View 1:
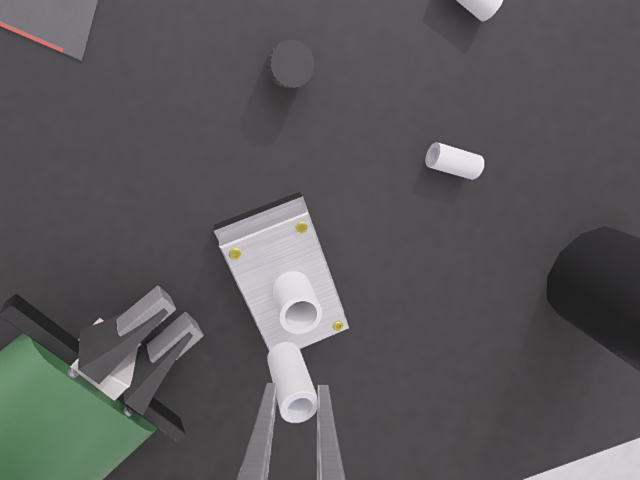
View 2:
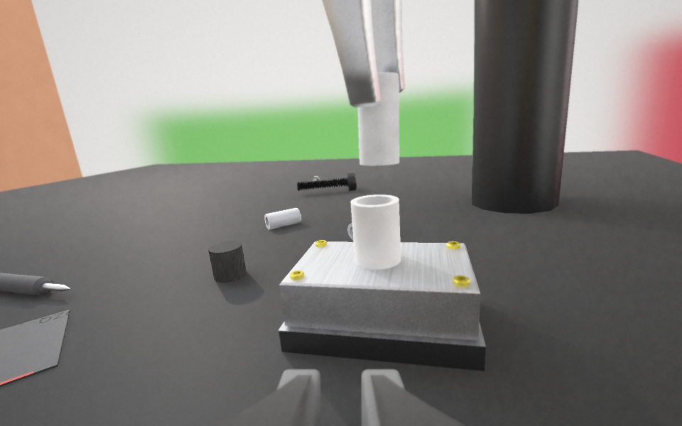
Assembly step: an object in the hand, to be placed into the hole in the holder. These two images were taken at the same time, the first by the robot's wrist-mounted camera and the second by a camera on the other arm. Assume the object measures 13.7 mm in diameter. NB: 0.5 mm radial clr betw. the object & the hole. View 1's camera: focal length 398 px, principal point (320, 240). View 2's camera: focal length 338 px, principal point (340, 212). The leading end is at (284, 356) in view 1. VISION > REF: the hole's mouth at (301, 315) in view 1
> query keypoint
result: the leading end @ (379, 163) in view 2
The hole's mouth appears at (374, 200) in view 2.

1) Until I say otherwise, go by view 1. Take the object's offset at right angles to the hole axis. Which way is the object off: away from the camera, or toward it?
away
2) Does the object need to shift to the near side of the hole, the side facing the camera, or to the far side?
near
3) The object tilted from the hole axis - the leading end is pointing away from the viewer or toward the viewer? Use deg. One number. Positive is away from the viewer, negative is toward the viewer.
-1
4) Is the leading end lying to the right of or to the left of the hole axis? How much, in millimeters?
Left, 12 mm
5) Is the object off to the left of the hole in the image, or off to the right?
It's off to the left.
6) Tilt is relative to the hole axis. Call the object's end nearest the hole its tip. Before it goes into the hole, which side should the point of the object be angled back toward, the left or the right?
It should be angled back toward the right.
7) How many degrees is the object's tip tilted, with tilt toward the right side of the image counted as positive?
-3°
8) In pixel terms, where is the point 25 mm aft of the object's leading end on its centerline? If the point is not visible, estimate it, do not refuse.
(297, 399)
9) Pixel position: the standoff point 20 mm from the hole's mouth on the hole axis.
(310, 341)
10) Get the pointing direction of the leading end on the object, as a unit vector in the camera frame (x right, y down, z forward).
[-0.27, -0.36, 0.89]
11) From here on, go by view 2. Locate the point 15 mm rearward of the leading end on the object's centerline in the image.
(378, 119)
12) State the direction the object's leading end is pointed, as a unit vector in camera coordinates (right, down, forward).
[0.05, 0.97, 0.24]
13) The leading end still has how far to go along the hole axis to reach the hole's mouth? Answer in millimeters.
16 mm
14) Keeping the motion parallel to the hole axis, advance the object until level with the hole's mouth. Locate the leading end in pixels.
(381, 208)
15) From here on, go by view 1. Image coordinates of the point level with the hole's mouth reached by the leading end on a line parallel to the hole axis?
(278, 333)
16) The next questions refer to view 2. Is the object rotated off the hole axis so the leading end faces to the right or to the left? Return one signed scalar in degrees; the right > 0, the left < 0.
-2
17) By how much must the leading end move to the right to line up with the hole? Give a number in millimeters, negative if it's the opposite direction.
-2
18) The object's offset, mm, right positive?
2 mm
